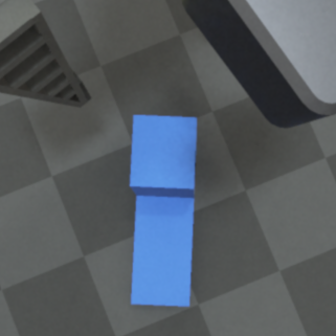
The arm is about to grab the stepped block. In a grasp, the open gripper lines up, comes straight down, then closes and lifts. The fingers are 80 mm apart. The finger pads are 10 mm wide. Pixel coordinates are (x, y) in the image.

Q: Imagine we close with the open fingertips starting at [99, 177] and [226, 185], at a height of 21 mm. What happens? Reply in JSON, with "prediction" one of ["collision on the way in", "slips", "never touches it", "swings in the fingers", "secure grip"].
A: {"prediction": "secure grip"}
